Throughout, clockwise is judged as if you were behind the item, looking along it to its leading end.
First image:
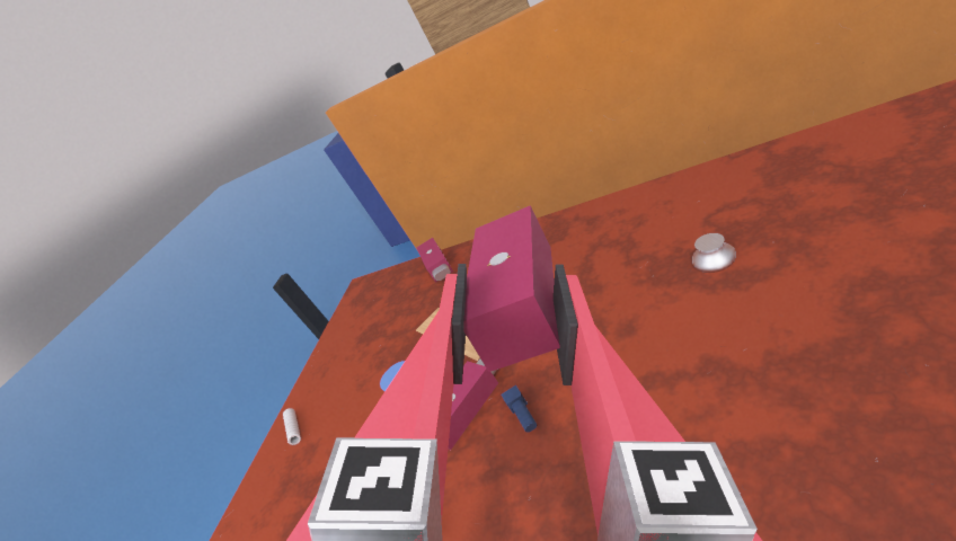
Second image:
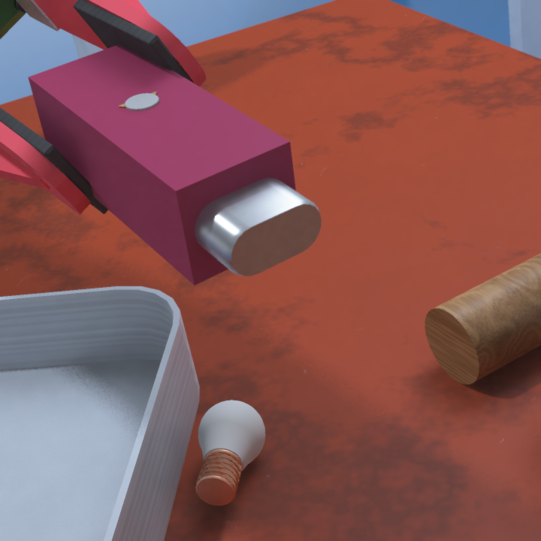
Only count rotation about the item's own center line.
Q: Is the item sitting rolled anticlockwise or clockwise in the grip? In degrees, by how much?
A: 26 degrees anticlockwise
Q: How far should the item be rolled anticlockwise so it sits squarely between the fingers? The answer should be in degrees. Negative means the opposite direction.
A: -26
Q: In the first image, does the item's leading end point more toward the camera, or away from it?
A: Away
